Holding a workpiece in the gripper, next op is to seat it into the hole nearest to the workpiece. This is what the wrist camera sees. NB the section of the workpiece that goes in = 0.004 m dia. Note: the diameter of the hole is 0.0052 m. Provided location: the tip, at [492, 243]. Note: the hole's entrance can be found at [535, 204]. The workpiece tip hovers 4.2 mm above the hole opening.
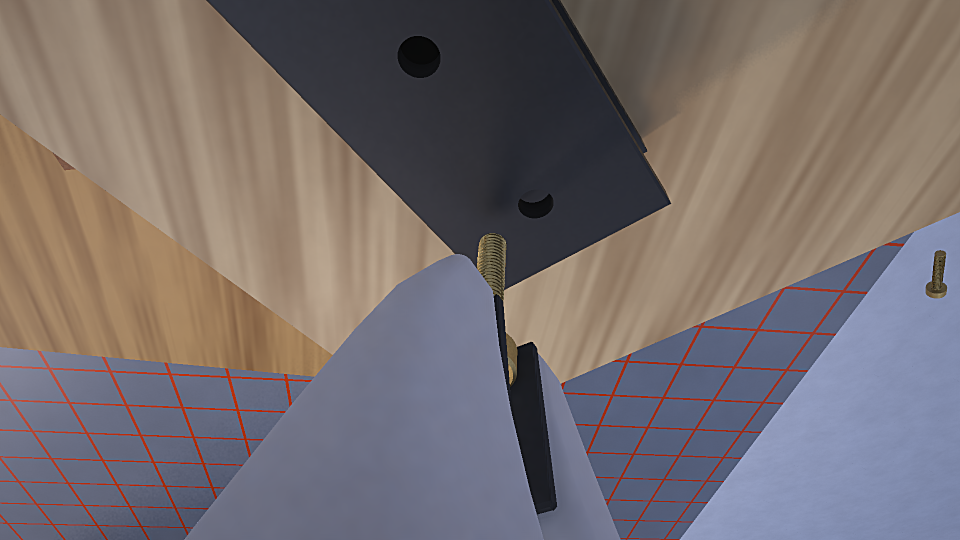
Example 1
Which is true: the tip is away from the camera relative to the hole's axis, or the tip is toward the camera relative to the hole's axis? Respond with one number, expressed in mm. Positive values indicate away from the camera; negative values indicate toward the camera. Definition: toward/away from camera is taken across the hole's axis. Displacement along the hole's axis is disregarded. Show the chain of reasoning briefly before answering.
Tip at [492, 243], hole at [535, 204]
Gap along the axis ≈ 4.2 mm
Pushed straight in, it lands at [491, 225]
Its miss has a component of 16.4 px away from the camera
Scale that way ≈ 5.45 px/mm
Offset = 16.4 / 5.45 = 3.0 mm
Answer: 3.0

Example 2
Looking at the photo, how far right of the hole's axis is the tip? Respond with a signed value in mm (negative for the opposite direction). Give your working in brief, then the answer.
Tip at [492, 243], hole at [535, 204]
Gap along the axis ≈ 4.2 mm
Pushed straight in, it lands at [491, 225]
Its miss has a component of 46.3 px left
Scale that way ≈ 6.82 px/mm
Offset = 46.3 / 6.82 = 6.8 mm
Answer: -6.8

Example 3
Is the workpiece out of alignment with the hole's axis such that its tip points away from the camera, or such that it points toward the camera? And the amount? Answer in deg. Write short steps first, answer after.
Tip at [492, 243]
10 mm back along its center line: [489, 286]
If it were straight, that would be at [496, 292]
The difference has a component of 5.4 px toward the camera
At about 5.52 px/mm, that's 5.4 / 5.52 = 1.0 mm
Its back end leans asin(1.0 / 10) = 6° that way, so its tip points away from the camera
Answer: away, 6 deg

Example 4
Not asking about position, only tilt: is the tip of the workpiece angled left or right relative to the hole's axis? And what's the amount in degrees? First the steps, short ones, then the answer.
Tip at [492, 243]
10 mm back along its center line: [489, 286]
If it were straight, that would be at [496, 292]
The difference has a component of 5.9 px left
At about 7.63 px/mm, that's 5.9 / 7.63 = 0.8 mm
Its back end leans asin(0.8 / 10) = 5° that way, so its tip points right
Answer: right, 5 deg
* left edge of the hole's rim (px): [518, 206]
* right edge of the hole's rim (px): [553, 202]
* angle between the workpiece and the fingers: 7 deg
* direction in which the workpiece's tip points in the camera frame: [0.06, -0.60, 0.80]
